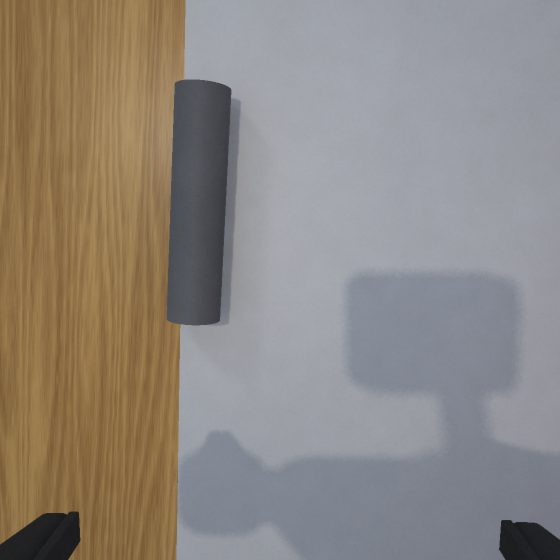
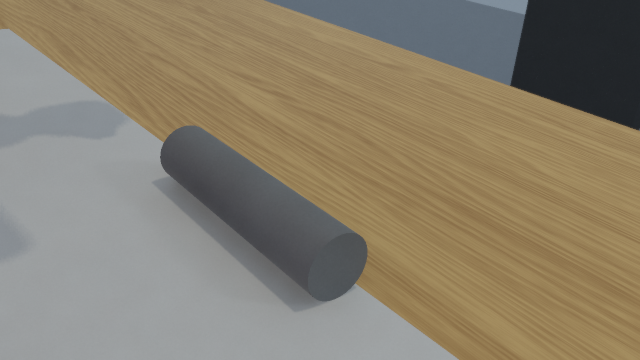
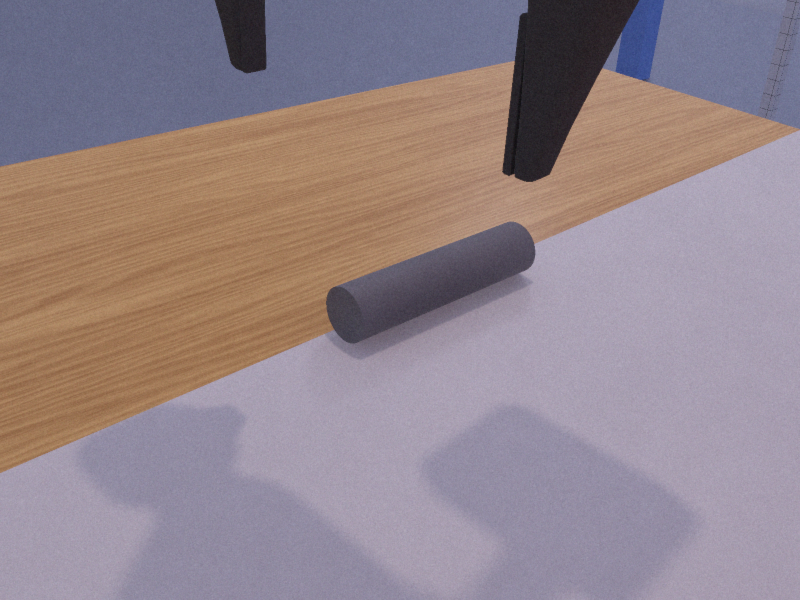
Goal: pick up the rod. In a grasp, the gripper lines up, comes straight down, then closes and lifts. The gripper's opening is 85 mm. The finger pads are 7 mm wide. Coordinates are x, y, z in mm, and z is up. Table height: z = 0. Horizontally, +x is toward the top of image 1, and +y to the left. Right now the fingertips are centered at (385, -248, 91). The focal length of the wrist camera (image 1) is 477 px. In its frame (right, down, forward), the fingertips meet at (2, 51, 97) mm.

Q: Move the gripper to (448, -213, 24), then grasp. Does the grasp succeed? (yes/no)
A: no
